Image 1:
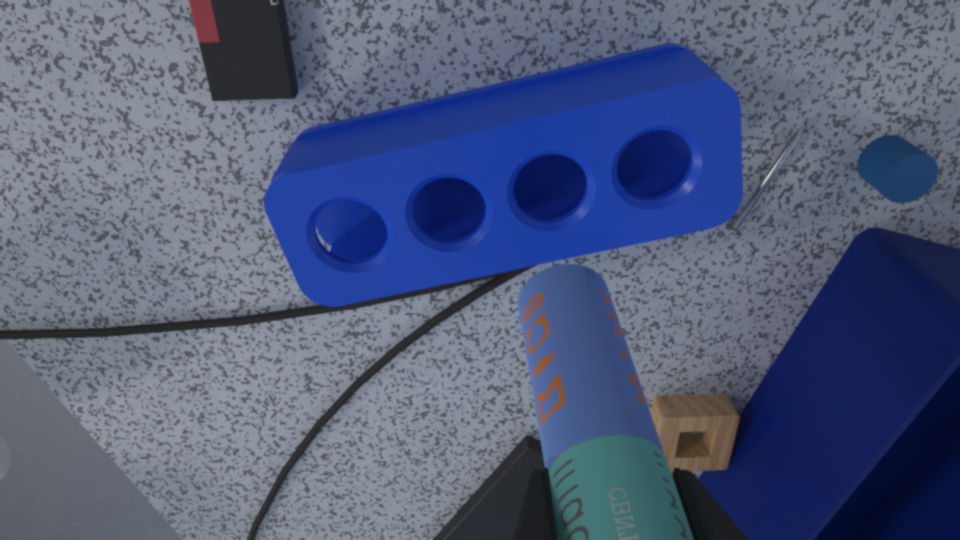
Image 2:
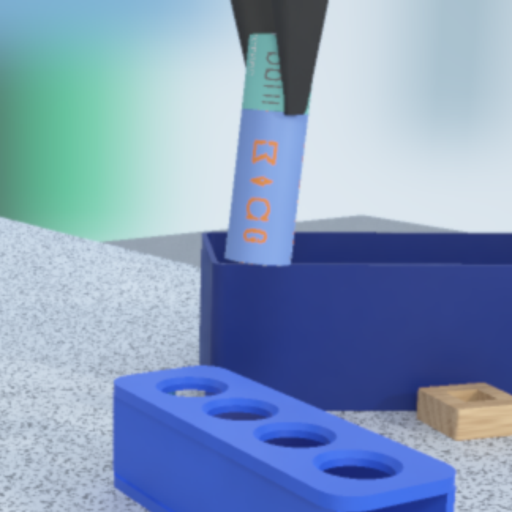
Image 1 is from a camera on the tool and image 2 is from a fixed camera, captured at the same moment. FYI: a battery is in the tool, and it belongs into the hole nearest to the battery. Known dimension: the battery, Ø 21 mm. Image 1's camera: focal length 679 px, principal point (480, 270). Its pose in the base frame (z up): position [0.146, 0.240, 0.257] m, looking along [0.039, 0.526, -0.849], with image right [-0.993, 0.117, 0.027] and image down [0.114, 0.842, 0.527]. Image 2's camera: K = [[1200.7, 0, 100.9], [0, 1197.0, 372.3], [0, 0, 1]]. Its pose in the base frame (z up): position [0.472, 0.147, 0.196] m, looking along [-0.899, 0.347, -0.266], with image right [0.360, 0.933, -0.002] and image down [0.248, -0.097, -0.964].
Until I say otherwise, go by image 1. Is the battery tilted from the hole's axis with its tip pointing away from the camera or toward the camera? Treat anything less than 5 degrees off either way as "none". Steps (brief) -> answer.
If it were straight, the battery would be seen about 35° from end-on
It's seen about 42° from end-on
Its rear end leans 42 - 35 = 7° away from the camera, so its tip points toward the camera
Answer: toward
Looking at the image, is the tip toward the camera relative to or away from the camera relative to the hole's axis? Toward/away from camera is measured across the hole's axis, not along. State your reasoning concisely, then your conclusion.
Image 1: tip at (562, 299), hole at (551, 192)
Image 2: tip at (257, 261), hole at (240, 409)
Let g be the gap along the axis, d the offset away from image 1's camera, and s the offset to the right in image 1
s ≈ -3.8 mm
In image 1 it looks 24.3 mm out along the axis: 0.44 g + 0.9 d + 0.02 s = 24.3
In image 2 it looks 47.6 mm out along the axis: 0.96 g + 0.18 d + 0.23 s = 47.6
Solving: g = 50.0 mm, d = 2.6 mm
Answer: away
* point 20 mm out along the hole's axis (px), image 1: (560, 224)
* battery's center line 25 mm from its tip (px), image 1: (583, 379)
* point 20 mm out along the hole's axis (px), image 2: (241, 351)
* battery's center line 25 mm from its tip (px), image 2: (266, 183)
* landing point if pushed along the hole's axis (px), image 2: (252, 410)
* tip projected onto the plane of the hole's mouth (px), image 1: (540, 202)
